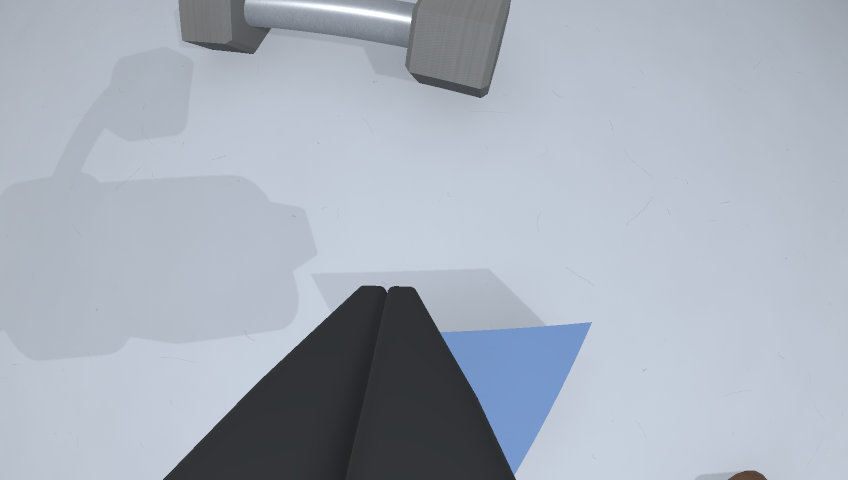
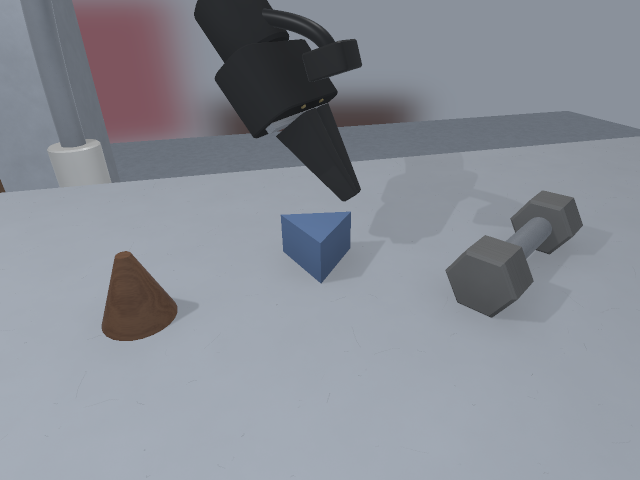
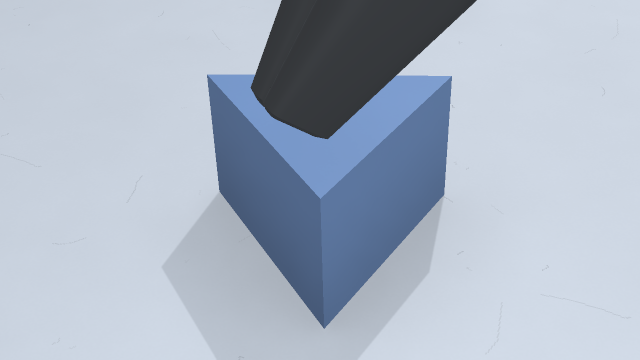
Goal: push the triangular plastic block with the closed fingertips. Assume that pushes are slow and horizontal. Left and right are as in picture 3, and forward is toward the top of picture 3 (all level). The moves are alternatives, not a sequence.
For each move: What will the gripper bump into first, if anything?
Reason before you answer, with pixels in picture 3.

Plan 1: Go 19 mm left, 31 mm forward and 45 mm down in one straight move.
Path of the gripper's tip: [286, 117] to [231, 197]
Height above the table: 64 mm to 19 mm
After 21 mm, a finger hits the triangular plastic block at [295, 160].
Answer: The triangular plastic block

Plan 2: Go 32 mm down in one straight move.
Path of the gripper's tip: [286, 117] to [292, 223]
Height above the table: 64 mm to 33 mm
After 17 mm, a finger hits the triangular plastic block at [328, 193].
Answer: The triangular plastic block
